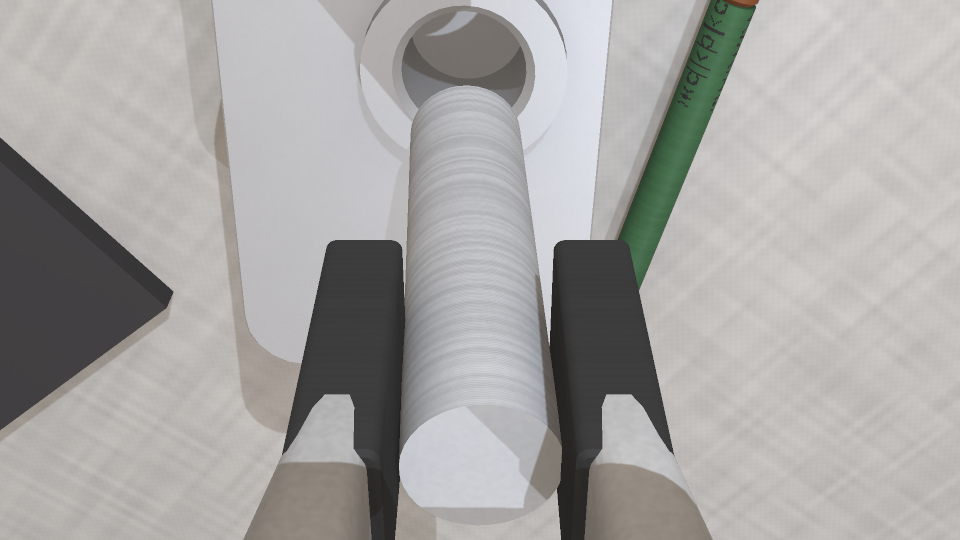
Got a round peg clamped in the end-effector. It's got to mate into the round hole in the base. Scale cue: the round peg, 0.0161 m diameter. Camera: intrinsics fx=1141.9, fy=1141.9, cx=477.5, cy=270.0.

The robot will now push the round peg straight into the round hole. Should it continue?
Not yet. Swing the round peg's rear end 3.1° left, pivoting on its tip. Move the round peg 5.6 mm towards the camera. Then slide it straight in.
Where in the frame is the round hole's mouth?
(463, 74)
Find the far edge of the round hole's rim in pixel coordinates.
(459, 131)
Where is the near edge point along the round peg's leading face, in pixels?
(469, 85)
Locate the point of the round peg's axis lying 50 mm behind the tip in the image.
(475, 348)
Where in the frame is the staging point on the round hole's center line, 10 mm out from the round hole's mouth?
(461, 102)
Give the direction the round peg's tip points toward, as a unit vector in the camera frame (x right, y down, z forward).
[-0.03, -0.57, 0.82]
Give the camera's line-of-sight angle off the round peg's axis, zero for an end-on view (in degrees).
27.7°
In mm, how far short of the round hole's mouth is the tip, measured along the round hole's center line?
9.0 mm
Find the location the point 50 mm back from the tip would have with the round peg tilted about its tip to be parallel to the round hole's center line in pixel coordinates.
(451, 339)
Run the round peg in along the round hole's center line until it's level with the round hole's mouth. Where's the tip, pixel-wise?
(467, 109)
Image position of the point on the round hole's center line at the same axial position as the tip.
(461, 99)
